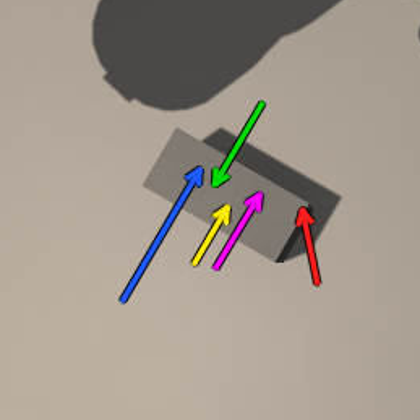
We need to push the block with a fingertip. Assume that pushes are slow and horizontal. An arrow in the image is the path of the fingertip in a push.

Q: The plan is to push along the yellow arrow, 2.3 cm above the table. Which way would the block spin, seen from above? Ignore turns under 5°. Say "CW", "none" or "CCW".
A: none
